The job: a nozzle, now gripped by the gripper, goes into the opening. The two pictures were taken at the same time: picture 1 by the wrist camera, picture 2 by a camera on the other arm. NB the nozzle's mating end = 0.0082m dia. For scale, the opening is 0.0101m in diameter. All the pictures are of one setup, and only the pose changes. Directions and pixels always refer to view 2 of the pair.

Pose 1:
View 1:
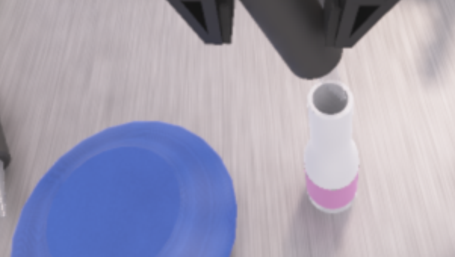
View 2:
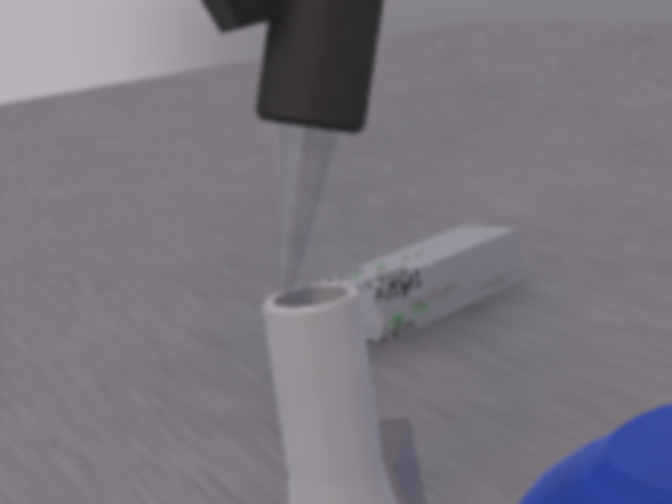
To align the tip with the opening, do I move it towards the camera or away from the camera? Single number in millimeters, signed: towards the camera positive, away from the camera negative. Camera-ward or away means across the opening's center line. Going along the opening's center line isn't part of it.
-0.8
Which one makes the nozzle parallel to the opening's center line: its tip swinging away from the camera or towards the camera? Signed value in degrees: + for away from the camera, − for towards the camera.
7
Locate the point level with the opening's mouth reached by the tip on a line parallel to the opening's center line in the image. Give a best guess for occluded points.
(284, 301)
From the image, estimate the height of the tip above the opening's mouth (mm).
0.4 mm

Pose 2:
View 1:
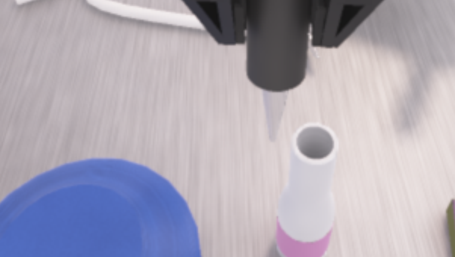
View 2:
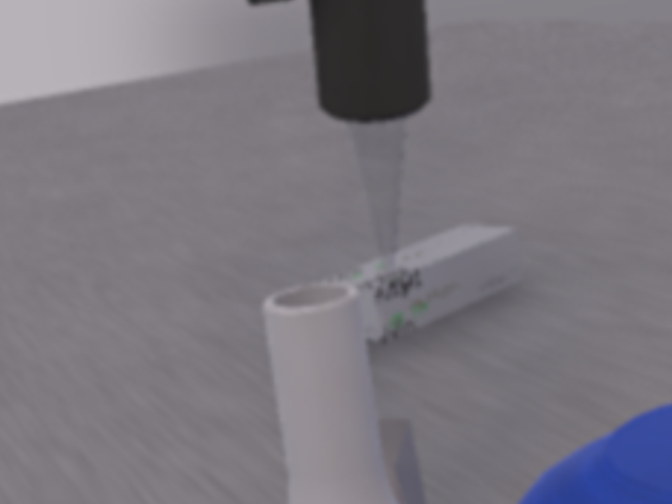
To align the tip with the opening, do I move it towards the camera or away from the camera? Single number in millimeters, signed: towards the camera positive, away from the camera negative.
3.8
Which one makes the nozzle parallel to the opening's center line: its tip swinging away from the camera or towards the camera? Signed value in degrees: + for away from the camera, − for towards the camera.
-10
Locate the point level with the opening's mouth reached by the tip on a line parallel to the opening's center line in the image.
(389, 277)
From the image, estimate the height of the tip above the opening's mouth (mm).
1.3 mm

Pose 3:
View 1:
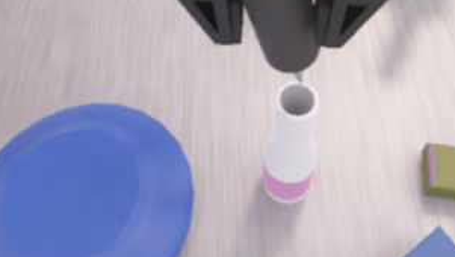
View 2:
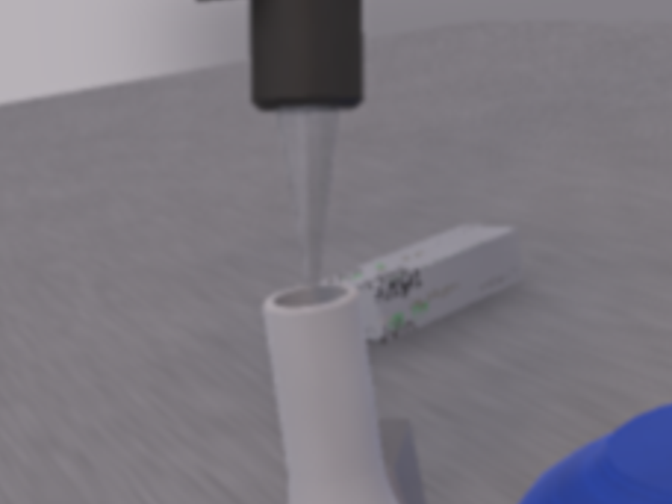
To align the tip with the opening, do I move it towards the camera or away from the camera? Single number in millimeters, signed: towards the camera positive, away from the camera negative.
-4.7
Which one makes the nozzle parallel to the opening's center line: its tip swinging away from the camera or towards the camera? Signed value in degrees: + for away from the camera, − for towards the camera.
11
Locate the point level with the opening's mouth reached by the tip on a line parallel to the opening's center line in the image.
(314, 305)
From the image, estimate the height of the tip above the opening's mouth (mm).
2.5 mm

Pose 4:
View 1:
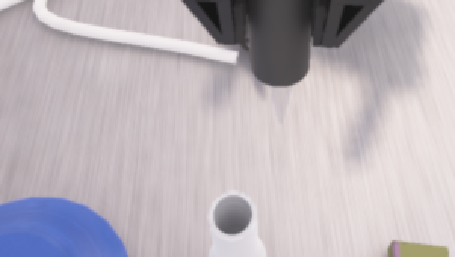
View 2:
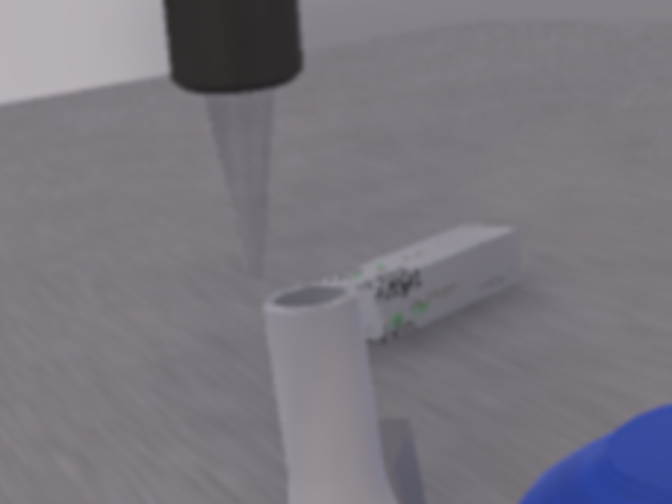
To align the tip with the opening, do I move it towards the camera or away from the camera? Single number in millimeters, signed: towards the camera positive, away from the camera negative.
-23.8
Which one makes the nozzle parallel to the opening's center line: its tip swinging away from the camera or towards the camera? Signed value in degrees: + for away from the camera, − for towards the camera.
-6
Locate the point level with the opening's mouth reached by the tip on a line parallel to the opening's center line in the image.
(267, 355)
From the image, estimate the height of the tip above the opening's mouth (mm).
9.2 mm

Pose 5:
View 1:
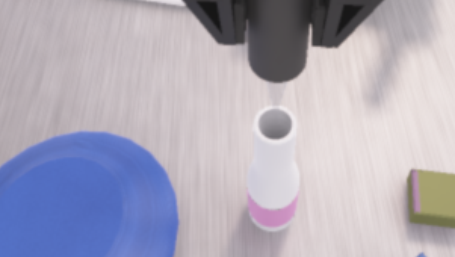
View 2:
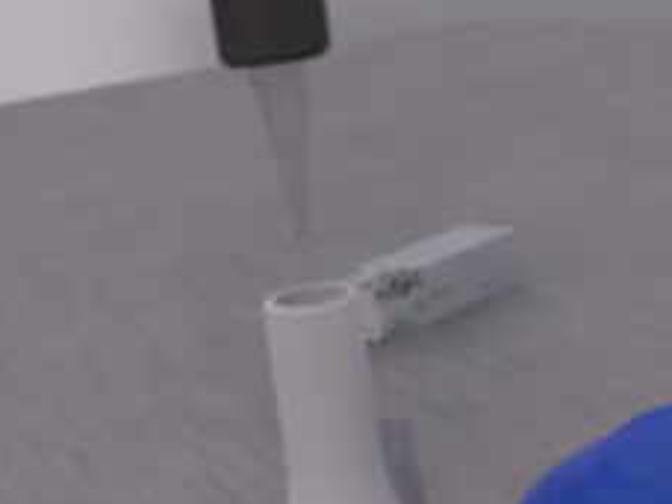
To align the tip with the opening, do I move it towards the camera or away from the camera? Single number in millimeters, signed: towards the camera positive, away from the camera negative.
0.0
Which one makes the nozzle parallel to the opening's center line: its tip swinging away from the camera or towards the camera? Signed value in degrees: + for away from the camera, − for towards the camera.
0
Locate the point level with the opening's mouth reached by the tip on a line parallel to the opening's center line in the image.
(310, 296)
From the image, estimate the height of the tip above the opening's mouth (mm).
8.6 mm

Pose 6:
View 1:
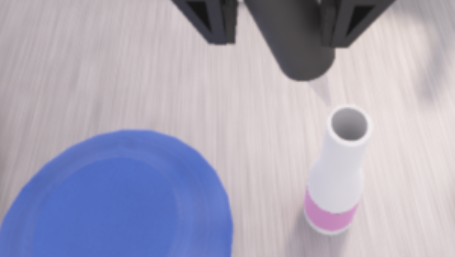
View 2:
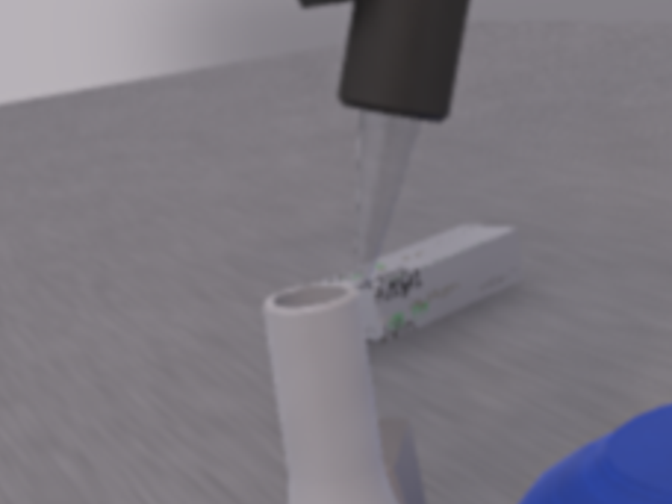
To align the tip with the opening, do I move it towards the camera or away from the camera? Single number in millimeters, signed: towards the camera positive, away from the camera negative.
-3.5
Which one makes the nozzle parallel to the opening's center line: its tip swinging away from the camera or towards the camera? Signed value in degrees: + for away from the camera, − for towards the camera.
6
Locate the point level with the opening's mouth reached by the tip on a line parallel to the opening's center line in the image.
(361, 296)
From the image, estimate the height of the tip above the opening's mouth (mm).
1.1 mm
